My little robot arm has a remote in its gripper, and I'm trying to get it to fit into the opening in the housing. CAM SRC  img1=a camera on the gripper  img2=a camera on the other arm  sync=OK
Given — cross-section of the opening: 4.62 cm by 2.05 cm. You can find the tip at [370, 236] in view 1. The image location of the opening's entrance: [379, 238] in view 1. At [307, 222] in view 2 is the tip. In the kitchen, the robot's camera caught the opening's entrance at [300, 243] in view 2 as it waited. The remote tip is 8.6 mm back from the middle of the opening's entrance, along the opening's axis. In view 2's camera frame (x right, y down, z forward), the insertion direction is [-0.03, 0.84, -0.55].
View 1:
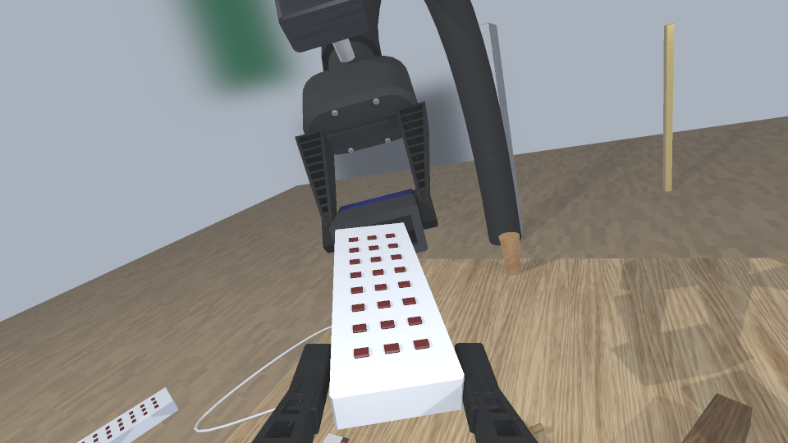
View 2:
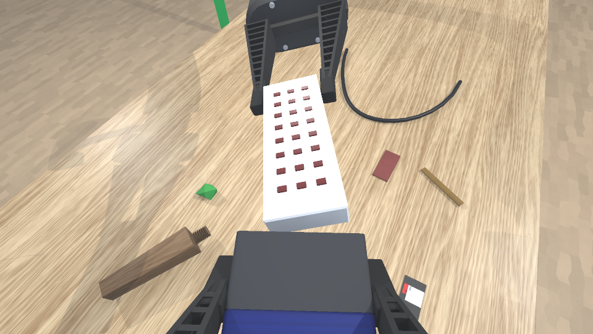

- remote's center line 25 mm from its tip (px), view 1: [374, 257]
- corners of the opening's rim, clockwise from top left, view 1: [339, 232], [410, 214], [418, 244], [348, 261]
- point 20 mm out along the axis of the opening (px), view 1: [377, 250]
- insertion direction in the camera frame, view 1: [0.00, -0.31, 0.95]
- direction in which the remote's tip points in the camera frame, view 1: [-0.14, -0.40, 0.91]
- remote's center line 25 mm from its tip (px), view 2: [302, 181]
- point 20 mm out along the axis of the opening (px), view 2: [300, 205]
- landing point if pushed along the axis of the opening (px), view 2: [307, 239]
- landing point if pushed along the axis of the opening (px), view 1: [371, 232]

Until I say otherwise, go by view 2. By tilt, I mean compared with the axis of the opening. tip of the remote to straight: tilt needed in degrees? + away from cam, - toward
+7°

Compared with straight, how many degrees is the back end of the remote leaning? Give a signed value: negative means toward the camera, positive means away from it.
+7°

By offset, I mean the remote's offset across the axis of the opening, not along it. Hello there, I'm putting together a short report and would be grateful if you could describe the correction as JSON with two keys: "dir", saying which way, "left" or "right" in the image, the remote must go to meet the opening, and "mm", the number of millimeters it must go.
{"dir": "left", "mm": 3.5}

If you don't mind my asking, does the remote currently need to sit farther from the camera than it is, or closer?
farther

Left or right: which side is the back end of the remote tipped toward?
Left

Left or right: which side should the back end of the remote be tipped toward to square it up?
Right

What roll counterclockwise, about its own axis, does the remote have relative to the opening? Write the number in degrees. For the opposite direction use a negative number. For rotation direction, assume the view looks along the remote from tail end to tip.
-11

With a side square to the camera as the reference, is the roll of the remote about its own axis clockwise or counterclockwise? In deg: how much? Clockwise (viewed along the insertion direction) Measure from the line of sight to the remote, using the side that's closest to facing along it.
7 degrees clockwise

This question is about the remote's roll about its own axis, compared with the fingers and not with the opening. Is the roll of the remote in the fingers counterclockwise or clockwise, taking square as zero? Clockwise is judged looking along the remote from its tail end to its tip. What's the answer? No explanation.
counterclockwise

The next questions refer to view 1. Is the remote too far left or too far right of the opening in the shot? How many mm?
Left, 5.3 mm

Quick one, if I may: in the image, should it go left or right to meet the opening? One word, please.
right
